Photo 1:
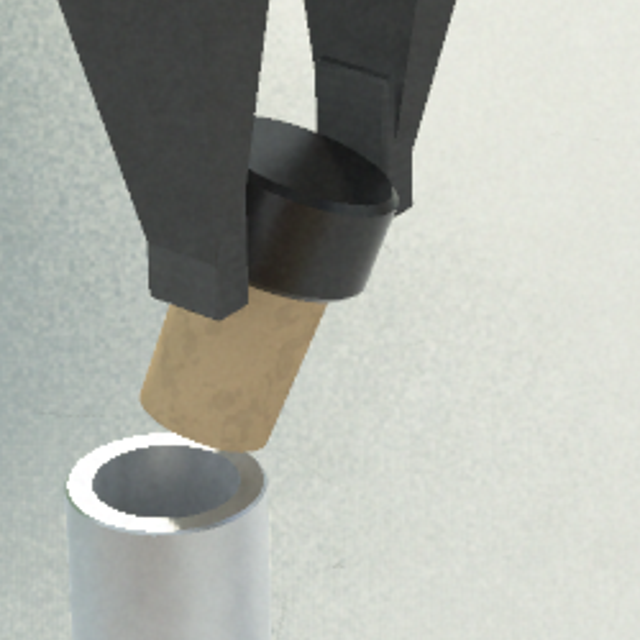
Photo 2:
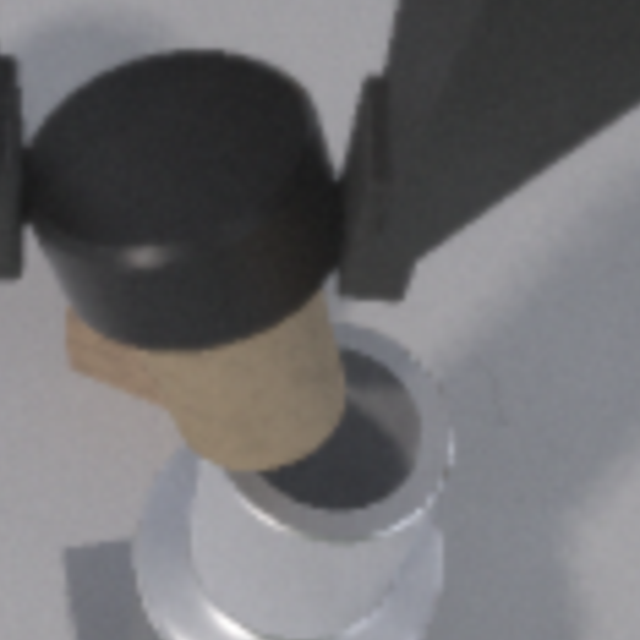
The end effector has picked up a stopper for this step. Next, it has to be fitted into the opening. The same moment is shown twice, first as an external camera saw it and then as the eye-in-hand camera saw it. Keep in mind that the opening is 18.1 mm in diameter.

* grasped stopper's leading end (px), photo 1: (203, 417)
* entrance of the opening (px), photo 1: (166, 481)
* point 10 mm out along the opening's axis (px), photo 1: (163, 409)
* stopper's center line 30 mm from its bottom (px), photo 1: (286, 201)
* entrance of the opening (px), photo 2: (332, 426)
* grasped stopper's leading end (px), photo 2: (260, 400)
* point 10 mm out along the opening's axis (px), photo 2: (345, 386)
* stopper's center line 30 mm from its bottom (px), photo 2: (181, 189)
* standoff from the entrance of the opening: 5 mm
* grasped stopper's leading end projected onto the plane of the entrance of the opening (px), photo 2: (255, 421)
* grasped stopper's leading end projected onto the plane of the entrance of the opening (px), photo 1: (205, 456)
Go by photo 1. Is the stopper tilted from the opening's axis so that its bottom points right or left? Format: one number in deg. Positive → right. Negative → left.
-21
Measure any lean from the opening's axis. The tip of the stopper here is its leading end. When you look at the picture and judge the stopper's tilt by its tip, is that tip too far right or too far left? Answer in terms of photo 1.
The tip is too far left.
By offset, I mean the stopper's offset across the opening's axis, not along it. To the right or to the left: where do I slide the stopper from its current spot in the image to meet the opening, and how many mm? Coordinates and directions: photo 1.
To the left, 5 mm
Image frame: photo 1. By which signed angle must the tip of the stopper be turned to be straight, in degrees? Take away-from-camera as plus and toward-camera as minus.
+5°
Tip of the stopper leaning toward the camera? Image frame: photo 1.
Yes
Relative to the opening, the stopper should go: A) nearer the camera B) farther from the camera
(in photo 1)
A
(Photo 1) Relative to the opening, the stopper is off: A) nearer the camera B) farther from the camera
B
